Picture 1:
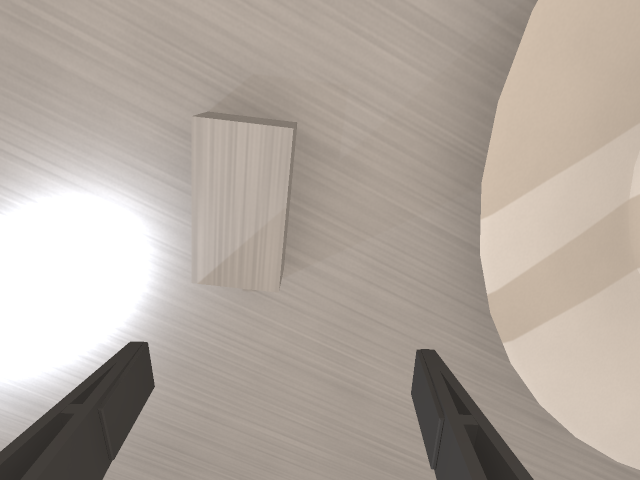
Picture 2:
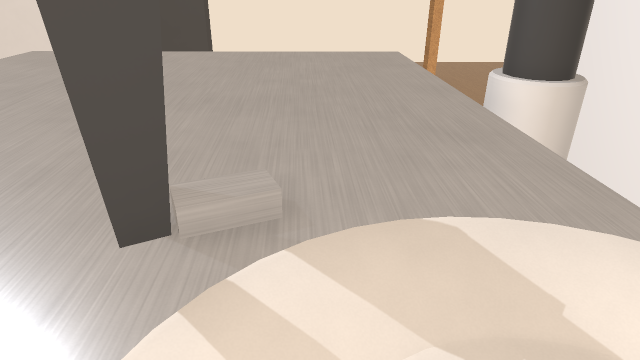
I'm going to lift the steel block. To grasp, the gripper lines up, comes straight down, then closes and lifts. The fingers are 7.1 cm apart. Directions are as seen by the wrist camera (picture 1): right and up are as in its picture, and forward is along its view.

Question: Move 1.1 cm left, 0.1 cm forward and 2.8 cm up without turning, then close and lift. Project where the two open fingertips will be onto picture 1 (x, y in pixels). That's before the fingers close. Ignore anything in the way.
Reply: (113, 261) and (371, 268)

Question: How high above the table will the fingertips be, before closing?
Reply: 1.7 cm

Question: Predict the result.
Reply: The fingers miss it, and close on air.

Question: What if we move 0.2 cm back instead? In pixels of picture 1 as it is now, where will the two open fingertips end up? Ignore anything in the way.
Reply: (149, 365) and (415, 372)

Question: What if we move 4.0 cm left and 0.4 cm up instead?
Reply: (4, 349) and (265, 356)
